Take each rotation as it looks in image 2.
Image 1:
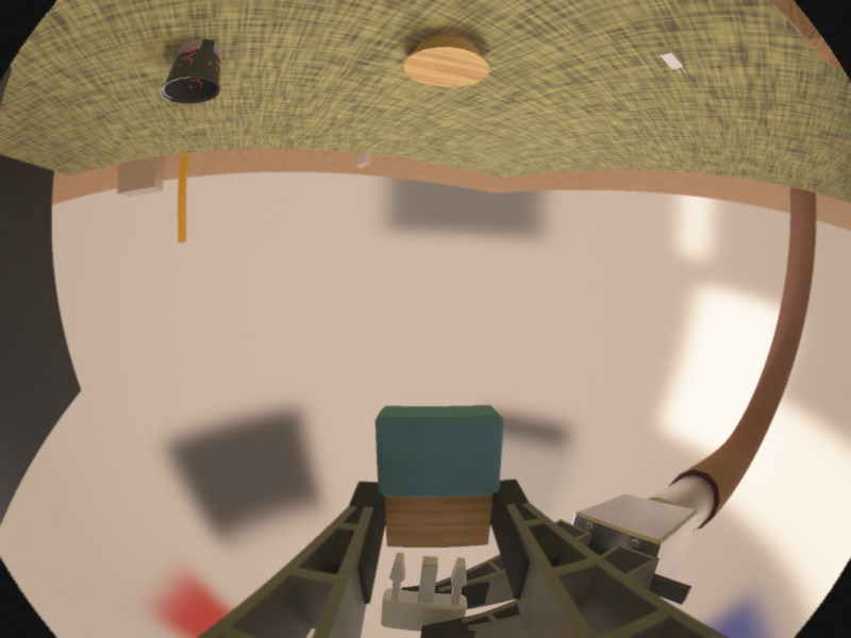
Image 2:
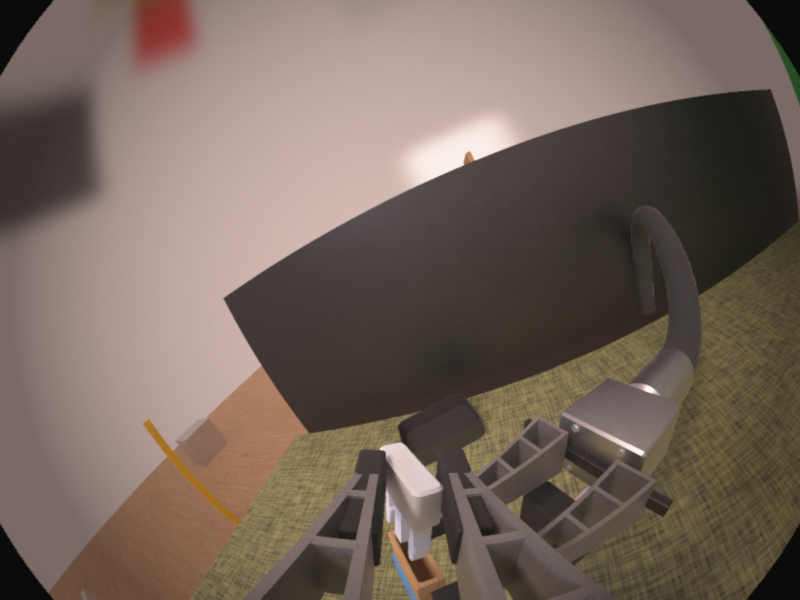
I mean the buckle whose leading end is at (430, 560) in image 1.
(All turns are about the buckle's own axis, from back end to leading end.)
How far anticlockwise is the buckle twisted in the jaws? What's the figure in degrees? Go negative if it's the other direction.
22.4
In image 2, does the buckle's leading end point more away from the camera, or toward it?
away
